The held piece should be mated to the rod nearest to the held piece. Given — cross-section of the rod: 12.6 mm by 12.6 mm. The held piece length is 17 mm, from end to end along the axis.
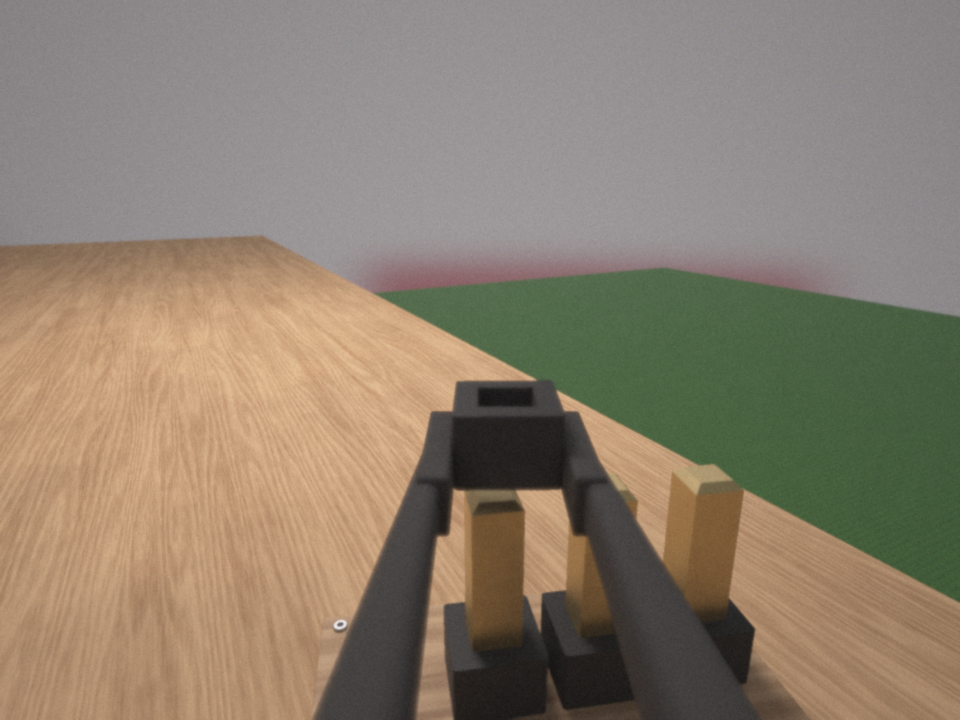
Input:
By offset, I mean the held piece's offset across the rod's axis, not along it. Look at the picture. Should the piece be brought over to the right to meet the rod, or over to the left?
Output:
left
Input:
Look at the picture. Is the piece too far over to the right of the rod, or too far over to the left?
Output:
right
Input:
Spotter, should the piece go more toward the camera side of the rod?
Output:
No
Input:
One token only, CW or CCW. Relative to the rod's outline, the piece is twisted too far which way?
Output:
CW
